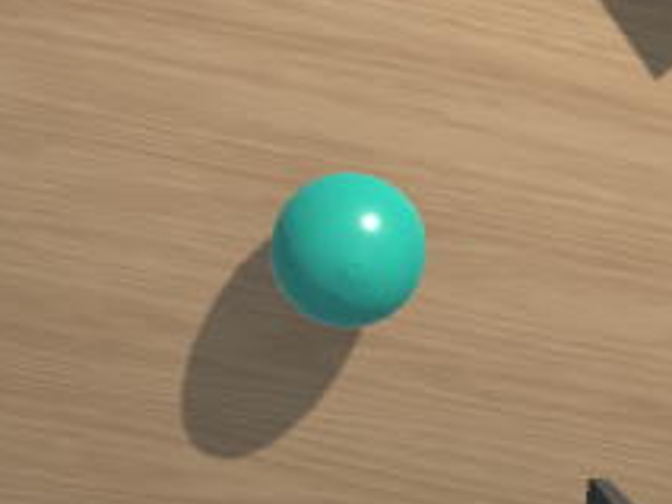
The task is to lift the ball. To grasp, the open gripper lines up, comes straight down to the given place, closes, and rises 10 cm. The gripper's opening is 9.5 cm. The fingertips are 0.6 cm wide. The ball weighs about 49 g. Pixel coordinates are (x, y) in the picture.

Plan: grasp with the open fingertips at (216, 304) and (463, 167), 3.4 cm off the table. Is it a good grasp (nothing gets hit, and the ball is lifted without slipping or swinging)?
Yes
